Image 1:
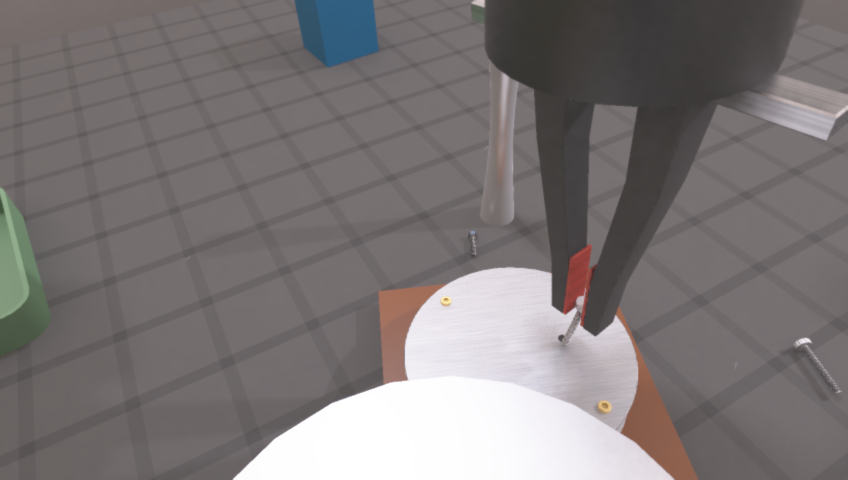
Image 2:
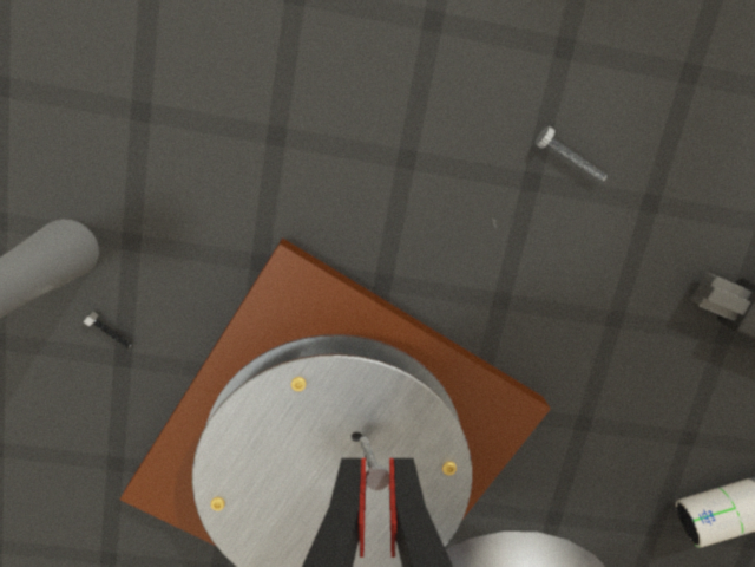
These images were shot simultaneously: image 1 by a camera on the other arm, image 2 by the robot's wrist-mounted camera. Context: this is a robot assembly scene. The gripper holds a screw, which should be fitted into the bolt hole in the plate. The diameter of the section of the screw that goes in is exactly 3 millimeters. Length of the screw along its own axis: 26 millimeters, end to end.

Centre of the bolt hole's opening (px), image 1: (562, 338)
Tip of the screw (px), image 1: (565, 342)
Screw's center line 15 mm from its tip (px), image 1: (576, 320)
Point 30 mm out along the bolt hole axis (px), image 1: (572, 291)
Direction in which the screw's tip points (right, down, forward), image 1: [-0.11, 0.69, 0.71]
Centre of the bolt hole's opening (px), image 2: (356, 436)
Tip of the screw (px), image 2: (363, 440)
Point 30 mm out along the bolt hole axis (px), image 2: (358, 491)
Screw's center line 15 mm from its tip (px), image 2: (371, 461)
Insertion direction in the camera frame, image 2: [-0.05, -0.29, 0.95]
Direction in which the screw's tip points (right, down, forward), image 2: [-0.18, -0.19, 0.96]
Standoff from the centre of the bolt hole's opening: 0.6 mm
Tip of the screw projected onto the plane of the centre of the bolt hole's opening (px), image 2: (363, 439)
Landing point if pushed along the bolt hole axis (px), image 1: (565, 343)
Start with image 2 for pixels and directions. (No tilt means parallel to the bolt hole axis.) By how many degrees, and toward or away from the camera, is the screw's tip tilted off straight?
6 degrees, away from the camera.
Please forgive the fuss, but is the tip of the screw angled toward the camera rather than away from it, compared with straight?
No
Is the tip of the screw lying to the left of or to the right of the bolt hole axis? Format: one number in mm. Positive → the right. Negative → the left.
2.3
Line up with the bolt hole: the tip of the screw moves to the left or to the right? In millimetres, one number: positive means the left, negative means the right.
2.3
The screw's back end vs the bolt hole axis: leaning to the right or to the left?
Right
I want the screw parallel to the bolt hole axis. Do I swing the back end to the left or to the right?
Left
